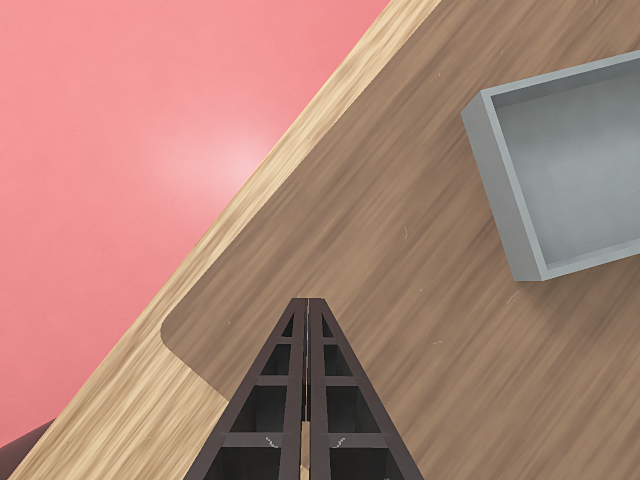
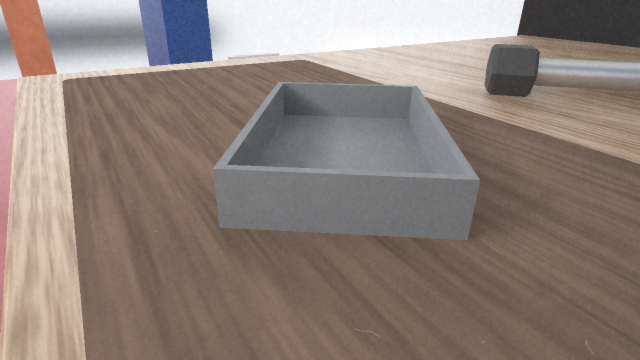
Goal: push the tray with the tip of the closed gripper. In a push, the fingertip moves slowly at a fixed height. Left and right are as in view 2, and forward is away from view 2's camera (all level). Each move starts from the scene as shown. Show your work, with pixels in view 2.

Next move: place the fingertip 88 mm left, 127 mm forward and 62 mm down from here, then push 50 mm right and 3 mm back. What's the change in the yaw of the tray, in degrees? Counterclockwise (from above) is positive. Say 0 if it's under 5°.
Center of mass: (344, 146)
Path: (176, 168) to (299, 174)
Looking along the push, its line passes 60 mm right of the center of mass.
Pushing on the right turns it counterclockwise.
Answer: 20

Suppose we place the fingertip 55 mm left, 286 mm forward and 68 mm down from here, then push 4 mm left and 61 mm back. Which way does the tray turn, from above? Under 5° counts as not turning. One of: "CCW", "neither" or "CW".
Center of mass: (344, 146)
Path: (286, 90) to (272, 113)
Looking along the push, its line passes 46 mm right of the center of mass.
Pushing on the right turns it counterclockwise.
Answer: CCW

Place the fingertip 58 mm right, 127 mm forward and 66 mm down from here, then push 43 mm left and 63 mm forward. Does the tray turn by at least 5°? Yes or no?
Center of mass: (344, 146)
Path: (532, 181) to (400, 130)
Looking along the push, its line passes 30 mm right of the center of mass.
Pushing on the right turns it counterclockwise.
Answer: Yes

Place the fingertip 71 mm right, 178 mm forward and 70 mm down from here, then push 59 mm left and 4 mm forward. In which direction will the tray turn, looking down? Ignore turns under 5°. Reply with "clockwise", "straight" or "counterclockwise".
Center of mass: (344, 146)
Path: (510, 146) to (397, 142)
Looking along the push, its line passes 2 mm right of the center of mass.
That leaves almost no lever to turn it.
Answer: straight

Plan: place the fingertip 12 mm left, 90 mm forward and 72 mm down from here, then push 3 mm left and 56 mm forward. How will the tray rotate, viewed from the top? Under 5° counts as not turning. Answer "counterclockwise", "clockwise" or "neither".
Center of mass: (344, 146)
Path: (371, 243) to (350, 172)
Looking along the push, its line passes 1 mm left of the center of mass.
That leaves almost no lever to turn it.
Answer: neither

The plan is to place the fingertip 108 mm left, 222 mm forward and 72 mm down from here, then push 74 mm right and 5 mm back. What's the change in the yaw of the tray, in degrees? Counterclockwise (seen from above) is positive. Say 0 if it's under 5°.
Center of mass: (344, 146)
Path: (195, 119) to (313, 123)
Looking along the push, its line passes 33 mm left of the center of mass.
Pushing on the left turns it clockwise.
Answer: -22
